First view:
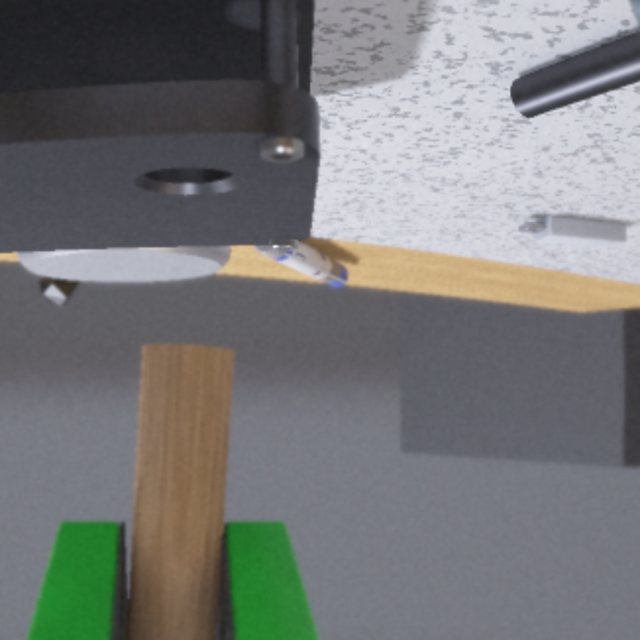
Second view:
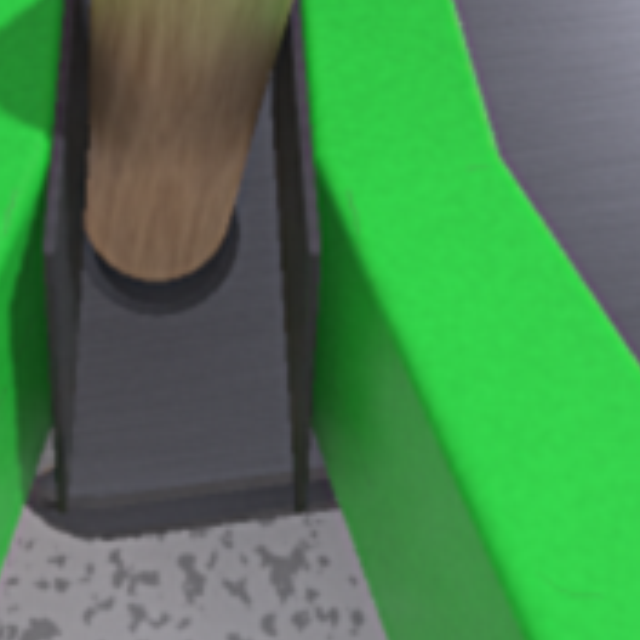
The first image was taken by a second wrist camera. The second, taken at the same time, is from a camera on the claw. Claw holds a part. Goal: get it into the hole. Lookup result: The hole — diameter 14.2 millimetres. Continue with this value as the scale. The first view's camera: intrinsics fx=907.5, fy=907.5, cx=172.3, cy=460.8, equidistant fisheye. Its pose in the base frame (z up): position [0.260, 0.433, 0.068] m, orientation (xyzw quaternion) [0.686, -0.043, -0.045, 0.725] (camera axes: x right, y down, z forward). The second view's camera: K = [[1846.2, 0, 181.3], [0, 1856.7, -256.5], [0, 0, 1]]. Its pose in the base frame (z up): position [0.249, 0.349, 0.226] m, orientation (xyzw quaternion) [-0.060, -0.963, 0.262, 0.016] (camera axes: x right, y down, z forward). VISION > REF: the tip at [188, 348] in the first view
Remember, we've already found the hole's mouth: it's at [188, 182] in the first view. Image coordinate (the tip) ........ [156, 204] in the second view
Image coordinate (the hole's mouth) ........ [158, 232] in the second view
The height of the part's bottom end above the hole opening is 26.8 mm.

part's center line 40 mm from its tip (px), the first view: [172, 614]
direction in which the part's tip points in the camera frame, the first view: [0.06, -1.00, -0.05]
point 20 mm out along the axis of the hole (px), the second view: [155, 173]
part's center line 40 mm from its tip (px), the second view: [181, 48]
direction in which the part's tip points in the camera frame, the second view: [-0.06, 0.50, 0.87]
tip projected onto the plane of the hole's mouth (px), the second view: [159, 280]
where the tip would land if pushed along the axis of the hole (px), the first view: [188, 173]
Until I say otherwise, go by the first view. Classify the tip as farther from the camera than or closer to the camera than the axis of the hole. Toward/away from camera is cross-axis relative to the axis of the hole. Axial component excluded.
closer
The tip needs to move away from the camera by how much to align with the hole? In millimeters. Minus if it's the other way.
5.0
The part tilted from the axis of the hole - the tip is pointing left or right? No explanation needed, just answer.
right
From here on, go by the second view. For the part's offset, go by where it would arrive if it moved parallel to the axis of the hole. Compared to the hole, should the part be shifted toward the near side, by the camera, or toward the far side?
Toward the far side, 5.0 mm.
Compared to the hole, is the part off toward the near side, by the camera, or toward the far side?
Toward the near side, 5.0 mm.
